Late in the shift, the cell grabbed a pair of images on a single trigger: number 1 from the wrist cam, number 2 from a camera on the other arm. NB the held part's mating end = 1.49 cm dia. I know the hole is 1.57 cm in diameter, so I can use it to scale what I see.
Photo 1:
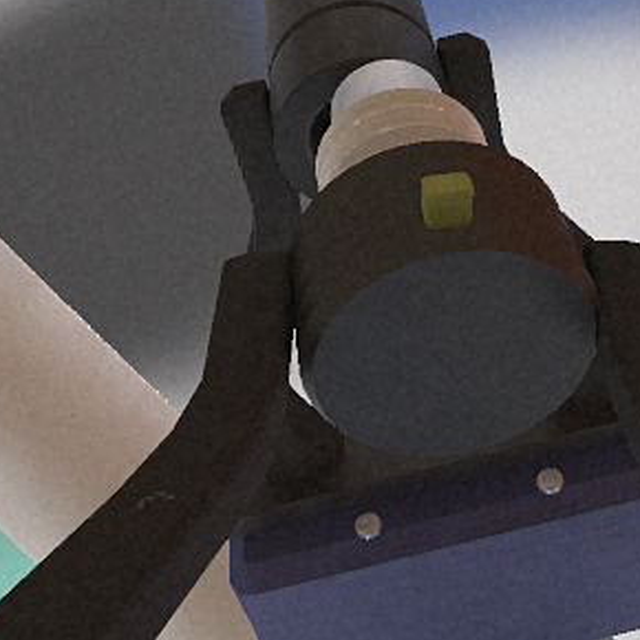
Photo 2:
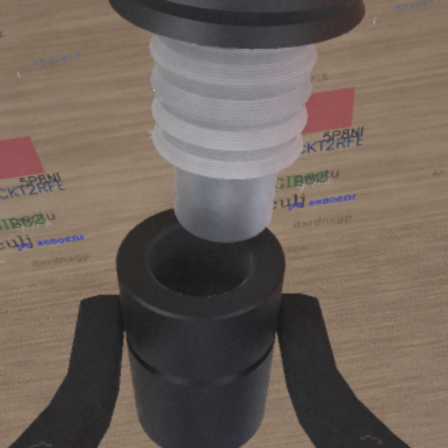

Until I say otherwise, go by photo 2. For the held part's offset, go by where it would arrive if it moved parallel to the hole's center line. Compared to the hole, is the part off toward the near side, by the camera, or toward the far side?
Toward the far side, 7 mm.
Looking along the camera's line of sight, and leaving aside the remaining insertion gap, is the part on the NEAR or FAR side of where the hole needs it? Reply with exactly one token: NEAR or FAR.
FAR
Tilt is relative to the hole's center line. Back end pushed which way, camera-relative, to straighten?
Toward the camera.
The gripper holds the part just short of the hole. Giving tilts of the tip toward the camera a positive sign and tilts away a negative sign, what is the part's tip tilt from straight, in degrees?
+2°
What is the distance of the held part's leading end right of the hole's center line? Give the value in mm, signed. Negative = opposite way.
3
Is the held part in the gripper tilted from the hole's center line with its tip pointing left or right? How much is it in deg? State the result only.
left, 1 degree
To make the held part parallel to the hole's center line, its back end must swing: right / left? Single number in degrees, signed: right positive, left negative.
-1
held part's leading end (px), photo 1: (386, 108)
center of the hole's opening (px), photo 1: (367, 140)
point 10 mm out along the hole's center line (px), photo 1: (375, 185)
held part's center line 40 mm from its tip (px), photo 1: (443, 314)
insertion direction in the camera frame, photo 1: [-0.16, -0.68, 0.71]
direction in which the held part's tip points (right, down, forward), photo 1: [-0.18, -0.65, 0.74]
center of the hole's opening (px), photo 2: (200, 255)
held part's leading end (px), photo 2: (223, 213)
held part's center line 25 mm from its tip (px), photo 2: (233, 48)
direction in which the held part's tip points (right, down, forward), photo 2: [-0.05, 0.69, 0.72]
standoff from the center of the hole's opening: 3 mm
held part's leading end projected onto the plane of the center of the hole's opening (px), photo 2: (222, 228)
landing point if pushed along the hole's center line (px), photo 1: (384, 96)
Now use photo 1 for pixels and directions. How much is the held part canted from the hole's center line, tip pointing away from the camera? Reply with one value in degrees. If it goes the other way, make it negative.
2
